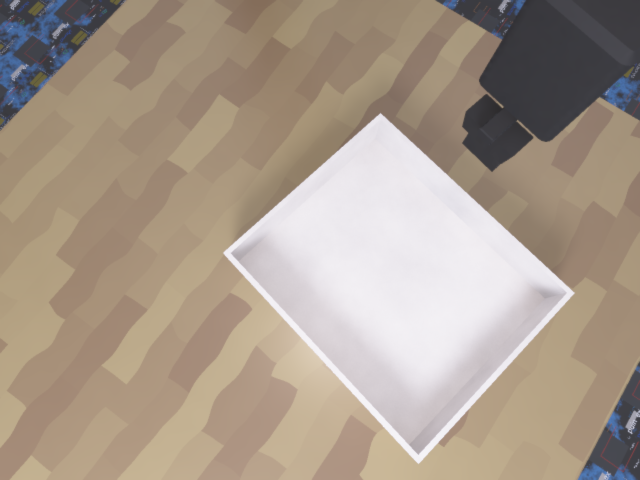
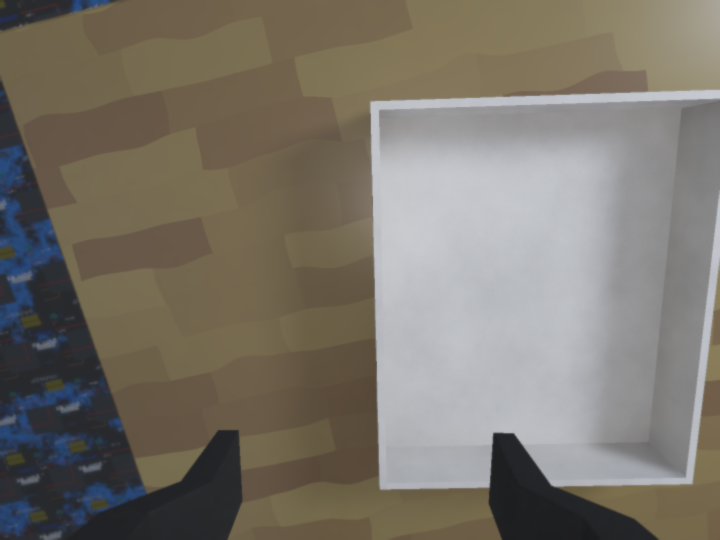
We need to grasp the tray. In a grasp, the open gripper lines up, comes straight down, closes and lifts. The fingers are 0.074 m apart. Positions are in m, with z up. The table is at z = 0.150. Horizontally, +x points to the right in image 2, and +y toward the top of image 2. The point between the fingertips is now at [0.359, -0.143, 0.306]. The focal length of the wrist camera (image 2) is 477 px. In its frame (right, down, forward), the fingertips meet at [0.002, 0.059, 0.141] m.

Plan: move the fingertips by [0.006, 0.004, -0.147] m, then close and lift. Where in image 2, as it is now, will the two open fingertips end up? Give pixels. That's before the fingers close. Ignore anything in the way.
[314, 311] and [438, 312]

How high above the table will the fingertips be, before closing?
0.009 m

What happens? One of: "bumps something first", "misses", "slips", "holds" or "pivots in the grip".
holds

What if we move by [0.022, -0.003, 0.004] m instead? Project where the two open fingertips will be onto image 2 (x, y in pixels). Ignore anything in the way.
[314, 484] and [571, 487]

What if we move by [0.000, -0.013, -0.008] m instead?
[249, 487] and [482, 490]
